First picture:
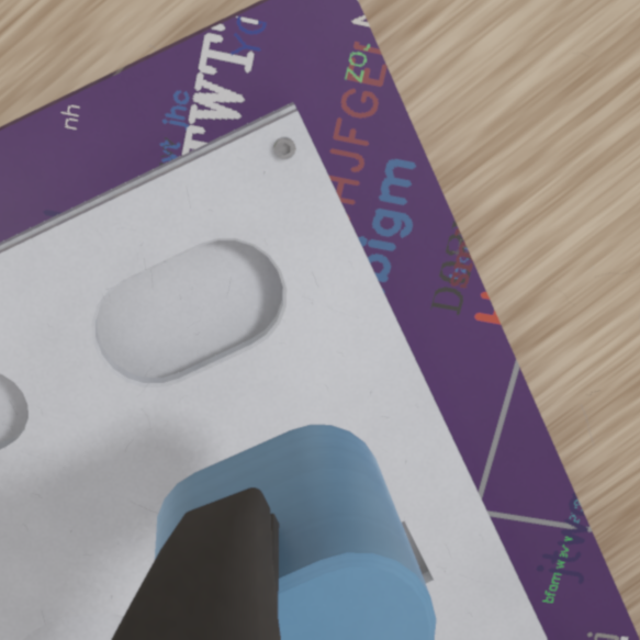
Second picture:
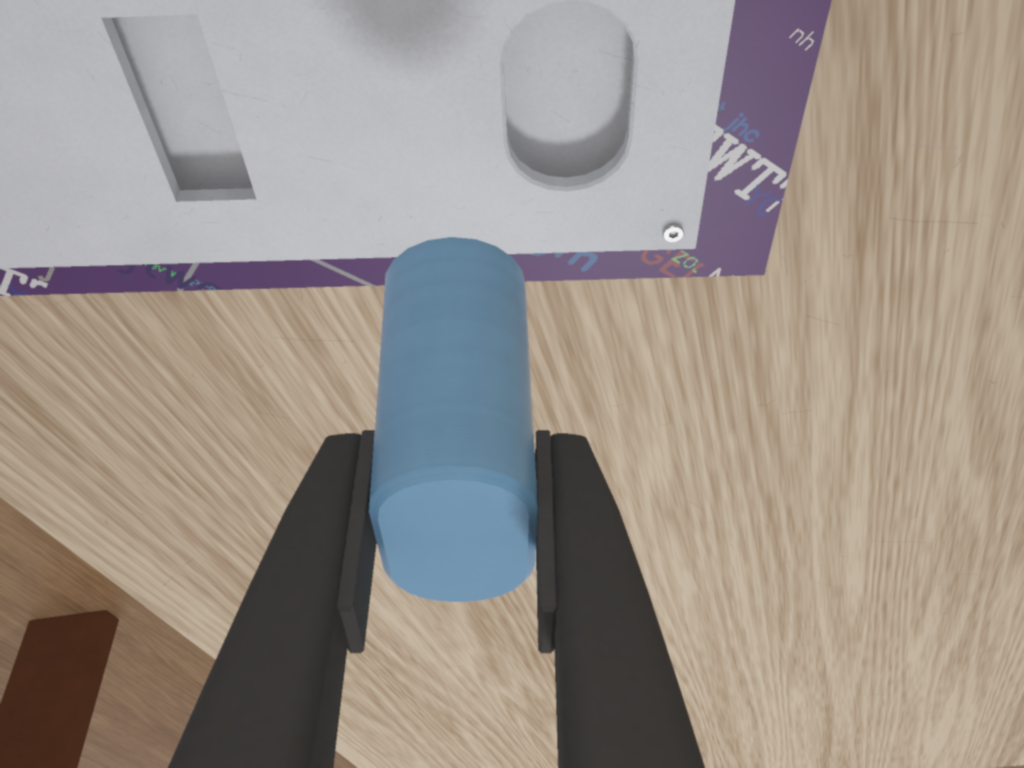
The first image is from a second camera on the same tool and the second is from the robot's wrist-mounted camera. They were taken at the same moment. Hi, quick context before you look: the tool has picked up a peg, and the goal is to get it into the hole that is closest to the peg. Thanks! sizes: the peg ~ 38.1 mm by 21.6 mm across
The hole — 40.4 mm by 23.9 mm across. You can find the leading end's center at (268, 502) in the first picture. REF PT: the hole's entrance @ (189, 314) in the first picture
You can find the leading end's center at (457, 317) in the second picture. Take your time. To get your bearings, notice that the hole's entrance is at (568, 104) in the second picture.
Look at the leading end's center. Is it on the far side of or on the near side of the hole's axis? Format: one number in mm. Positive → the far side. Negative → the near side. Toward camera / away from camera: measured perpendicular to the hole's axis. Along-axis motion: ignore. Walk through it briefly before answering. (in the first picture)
The first picture: leading end at (268, 502), hole at (189, 314)
The second picture: leading end at (457, 317), hole at (568, 104)
Let g be the gap along the axis, d the offset away from the first picture's camera, and s the offset to the right in the first picture
s ≈ 13.7 mm
In the first picture it looks 30.0 mm out along the axis: 0.34 g + 0.93 d - 0.09 s = 30.0
In the second picture it looks 31.3 mm out along the axis: 0.57 g - 0.4 d + 0.72 s = 31.3
Solving: g = 48.7 mm, d = 15.8 mm
Answer: 15.8
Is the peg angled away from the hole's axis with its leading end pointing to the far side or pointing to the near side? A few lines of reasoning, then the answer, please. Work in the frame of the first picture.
If it were straight, the peg would be seen about 31° from end-on
It's seen about 28° from end-on
Its back end leans 31 - 28 = 3° to the near side, so its leading end points to the far side
Answer: Far side
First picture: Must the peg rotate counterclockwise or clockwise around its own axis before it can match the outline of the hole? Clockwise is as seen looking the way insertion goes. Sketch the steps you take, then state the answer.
Across its leading end, its midline runs from (170, 546) to (366, 459)
Matched to the hole, that would run from (172, 549) to (365, 456)
So it's rolled about 2° clockwise
Answer: Counterclockwise
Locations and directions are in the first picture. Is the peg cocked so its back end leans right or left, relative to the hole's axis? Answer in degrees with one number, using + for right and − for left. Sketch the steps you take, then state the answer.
Leading end at (268, 502)
30 mm back along its center line: (285, 610)
If it were straight, that would be at (280, 619)
The difference has a component of 5.1 px right
At about 7.37 px/mm, that's 5.1 / 7.37 = 0.7 mm
Its back end leans asin(0.7 / 30) = 1° that way, so its leading end points left
Answer: 1
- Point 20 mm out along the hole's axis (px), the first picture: (186, 351)
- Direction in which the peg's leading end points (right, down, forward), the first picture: [-0.10, -0.21, 0.97]
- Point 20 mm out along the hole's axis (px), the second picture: (573, 171)
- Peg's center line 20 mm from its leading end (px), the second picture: (457, 419)
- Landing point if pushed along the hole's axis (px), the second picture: (466, 133)
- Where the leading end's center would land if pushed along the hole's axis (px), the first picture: (257, 381)
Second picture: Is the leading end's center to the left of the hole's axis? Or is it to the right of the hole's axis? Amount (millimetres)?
Left, 19.6 mm
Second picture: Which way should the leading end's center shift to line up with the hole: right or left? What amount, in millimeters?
Right, 19.6 mm
